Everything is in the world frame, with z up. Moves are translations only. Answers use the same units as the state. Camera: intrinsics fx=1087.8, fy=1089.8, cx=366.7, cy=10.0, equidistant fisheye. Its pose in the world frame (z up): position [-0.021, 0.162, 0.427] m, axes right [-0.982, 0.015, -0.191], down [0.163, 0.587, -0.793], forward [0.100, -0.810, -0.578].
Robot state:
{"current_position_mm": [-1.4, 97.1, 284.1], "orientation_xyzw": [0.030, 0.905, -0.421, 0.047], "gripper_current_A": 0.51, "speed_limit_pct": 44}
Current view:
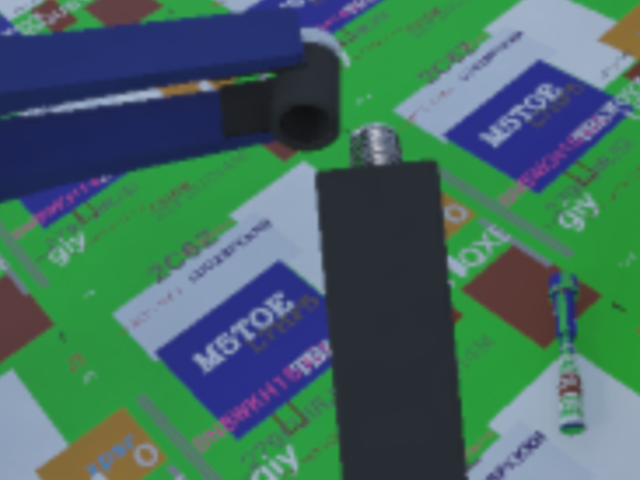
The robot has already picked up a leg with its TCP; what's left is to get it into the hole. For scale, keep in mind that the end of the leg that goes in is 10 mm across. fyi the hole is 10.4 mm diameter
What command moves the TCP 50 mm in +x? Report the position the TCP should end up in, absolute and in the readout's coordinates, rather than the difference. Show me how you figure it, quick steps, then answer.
Now at [-1.4, 97.1, 284.1]
Move by [50.0, 0.0, 0.0]
x: -1.4 + 50.0 = 48.6
y: 97.1 + 0.0 = 97.1
z: 284.1 + 0.0 = 284.1
=> [48.6, 97.1, 284.1]
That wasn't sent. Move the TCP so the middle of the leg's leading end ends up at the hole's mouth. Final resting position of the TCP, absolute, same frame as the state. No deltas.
[13.1, 86.0, 280.8]
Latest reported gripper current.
0.51 A
